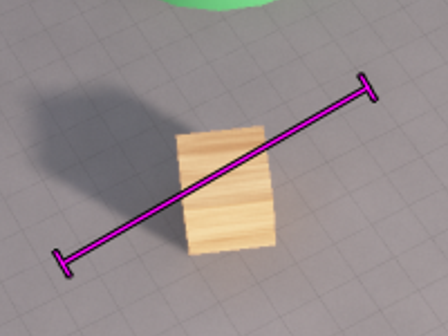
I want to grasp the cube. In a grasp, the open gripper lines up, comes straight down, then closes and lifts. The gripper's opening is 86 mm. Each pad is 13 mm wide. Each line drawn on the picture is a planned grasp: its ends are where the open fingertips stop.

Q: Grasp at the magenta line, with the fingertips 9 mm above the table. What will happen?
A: It's held firmly, and lifts cleanly.
